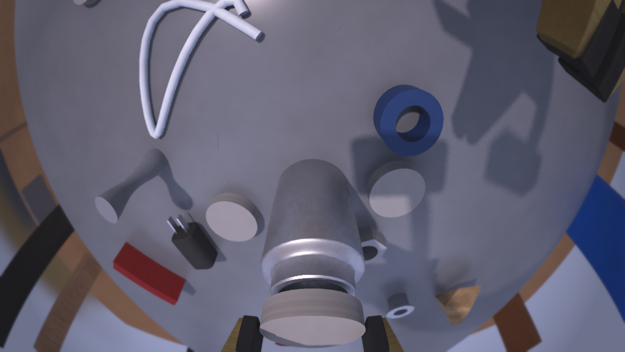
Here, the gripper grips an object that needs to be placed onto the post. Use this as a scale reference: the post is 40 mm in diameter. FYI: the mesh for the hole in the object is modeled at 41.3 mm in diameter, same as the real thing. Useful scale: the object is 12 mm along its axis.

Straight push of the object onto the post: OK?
Yes. It's lined up and straight, so slide it straight on.

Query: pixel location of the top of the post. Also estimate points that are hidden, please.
[312, 299]

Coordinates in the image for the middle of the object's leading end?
[312, 311]

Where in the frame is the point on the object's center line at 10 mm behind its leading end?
[312, 332]

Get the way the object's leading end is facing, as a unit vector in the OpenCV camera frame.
[0.00, -0.52, 0.86]

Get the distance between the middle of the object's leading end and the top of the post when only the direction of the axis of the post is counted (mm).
6.5 mm

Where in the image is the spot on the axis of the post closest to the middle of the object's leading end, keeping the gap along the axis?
[312, 311]

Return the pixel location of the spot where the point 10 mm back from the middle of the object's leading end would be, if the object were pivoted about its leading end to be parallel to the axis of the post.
[312, 332]

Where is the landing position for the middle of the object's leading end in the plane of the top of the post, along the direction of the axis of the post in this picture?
[312, 299]

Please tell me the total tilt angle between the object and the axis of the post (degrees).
0°
